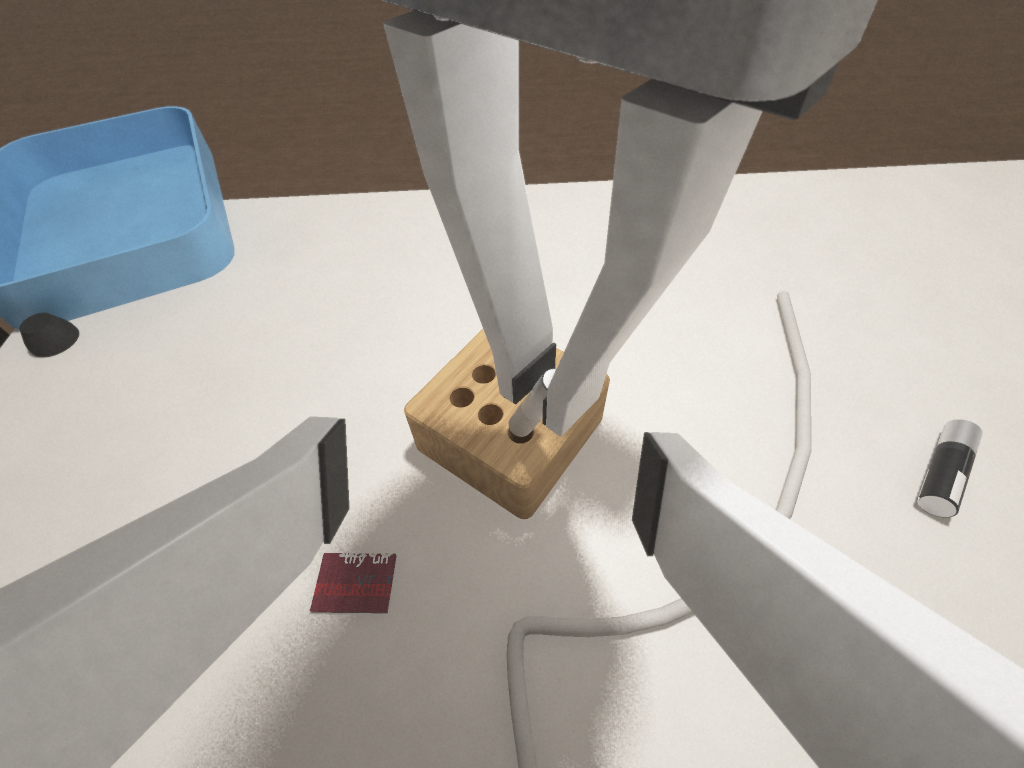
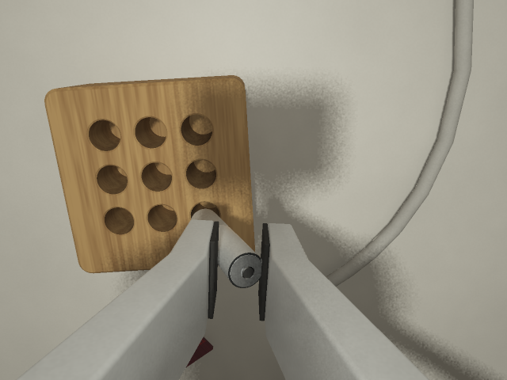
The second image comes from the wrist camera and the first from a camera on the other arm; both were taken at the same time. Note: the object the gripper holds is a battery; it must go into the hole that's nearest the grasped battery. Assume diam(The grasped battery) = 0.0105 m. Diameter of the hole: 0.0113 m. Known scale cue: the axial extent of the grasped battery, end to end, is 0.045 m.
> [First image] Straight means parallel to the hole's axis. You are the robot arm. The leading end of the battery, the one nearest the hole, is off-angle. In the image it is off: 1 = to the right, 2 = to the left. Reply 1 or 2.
2

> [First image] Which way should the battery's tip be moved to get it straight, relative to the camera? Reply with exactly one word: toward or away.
toward

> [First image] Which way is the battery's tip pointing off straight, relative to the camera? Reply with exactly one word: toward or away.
away

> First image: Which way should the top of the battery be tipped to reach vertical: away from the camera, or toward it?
away
